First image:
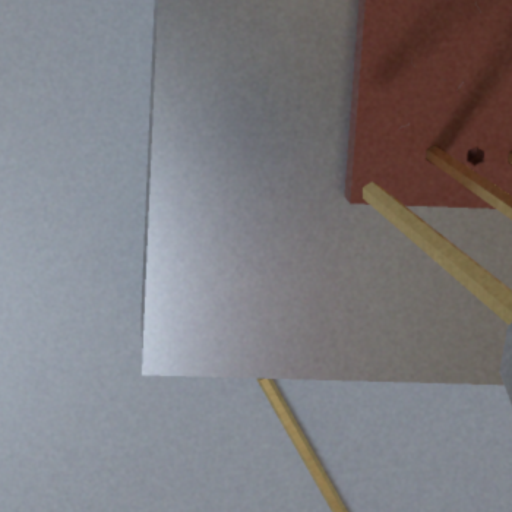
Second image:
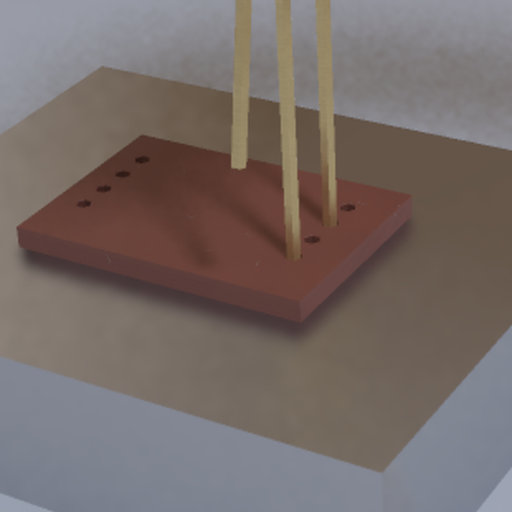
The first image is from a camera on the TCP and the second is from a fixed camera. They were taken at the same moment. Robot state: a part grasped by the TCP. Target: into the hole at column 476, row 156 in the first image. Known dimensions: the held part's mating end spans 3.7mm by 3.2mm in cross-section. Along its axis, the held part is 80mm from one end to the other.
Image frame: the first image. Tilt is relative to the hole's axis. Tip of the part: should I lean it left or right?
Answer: Right.

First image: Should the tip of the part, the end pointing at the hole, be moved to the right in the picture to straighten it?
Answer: Yes

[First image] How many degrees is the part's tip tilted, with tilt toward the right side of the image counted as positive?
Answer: -6°

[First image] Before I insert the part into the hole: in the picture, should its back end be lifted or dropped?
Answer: Lifted

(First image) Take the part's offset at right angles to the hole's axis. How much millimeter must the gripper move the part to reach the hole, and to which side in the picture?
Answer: 30.4 mm to the right

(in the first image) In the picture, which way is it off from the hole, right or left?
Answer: left

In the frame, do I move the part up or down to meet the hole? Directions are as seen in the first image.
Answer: down

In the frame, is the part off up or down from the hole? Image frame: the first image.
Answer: up

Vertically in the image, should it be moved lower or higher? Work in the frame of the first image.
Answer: Lower
